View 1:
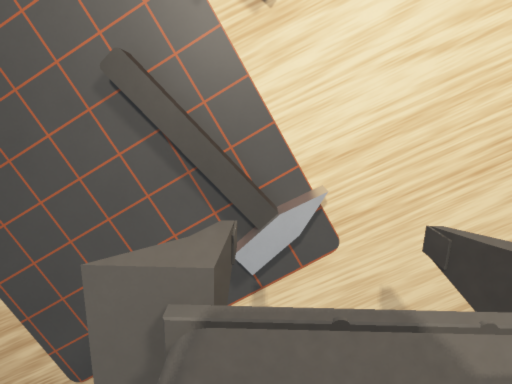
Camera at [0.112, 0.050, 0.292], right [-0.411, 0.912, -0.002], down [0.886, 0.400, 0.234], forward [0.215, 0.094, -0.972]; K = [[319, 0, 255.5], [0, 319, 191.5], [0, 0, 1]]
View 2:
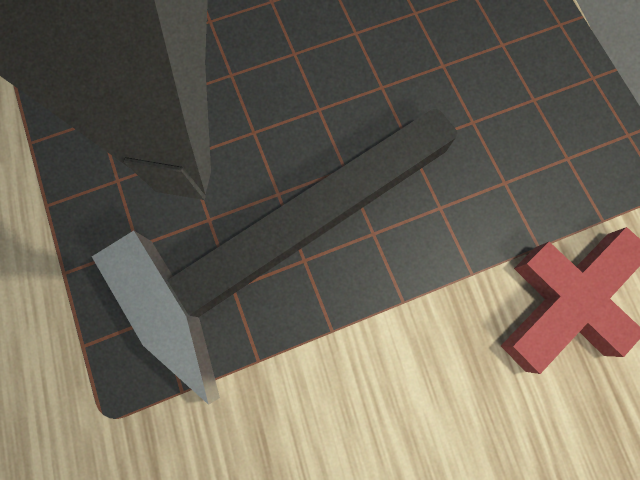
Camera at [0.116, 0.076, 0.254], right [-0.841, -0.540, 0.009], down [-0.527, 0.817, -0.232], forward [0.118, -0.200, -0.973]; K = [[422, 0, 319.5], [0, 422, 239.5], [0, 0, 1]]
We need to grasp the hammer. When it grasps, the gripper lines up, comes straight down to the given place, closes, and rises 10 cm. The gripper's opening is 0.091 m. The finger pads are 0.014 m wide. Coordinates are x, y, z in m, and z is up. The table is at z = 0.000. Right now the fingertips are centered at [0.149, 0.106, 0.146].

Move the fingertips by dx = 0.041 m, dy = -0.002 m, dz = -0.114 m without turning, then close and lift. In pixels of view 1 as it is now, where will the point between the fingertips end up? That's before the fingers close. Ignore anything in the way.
[277, 226]

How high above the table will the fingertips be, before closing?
0.032 m

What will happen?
The fingers miss it, and close on air.

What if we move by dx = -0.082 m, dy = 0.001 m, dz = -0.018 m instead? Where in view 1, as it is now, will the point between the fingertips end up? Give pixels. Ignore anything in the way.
[401, 79]

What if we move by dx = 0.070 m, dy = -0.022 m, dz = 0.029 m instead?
[227, 377]
